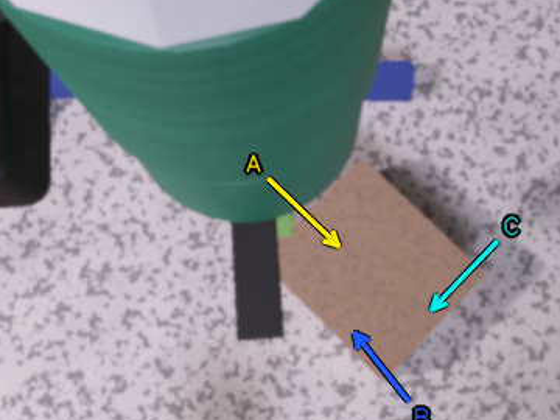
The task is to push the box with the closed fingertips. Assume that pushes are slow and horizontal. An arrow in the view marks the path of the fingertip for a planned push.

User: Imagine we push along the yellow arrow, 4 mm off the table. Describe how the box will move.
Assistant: It slides along with almost no turn.
